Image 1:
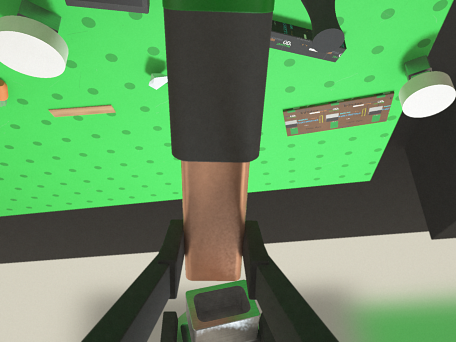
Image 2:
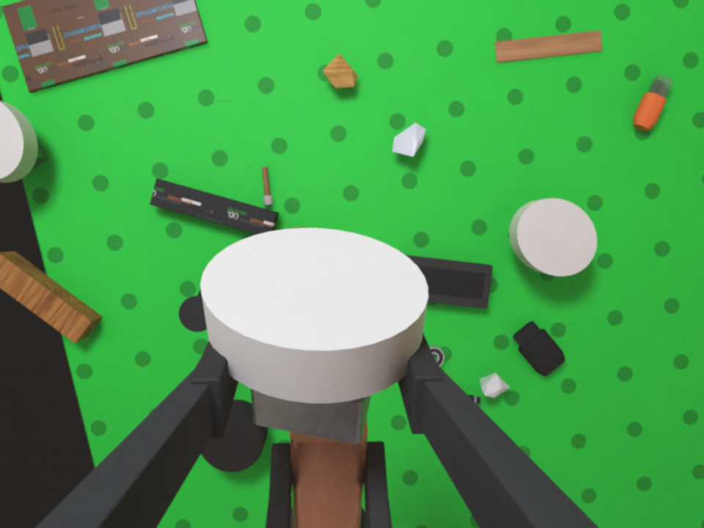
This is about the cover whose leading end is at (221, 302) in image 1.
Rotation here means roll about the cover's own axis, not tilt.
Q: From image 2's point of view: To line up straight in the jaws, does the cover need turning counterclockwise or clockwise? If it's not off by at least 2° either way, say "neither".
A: counterclockwise

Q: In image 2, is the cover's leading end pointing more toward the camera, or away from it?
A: away

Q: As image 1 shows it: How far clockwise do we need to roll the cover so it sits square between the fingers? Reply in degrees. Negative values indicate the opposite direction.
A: +14
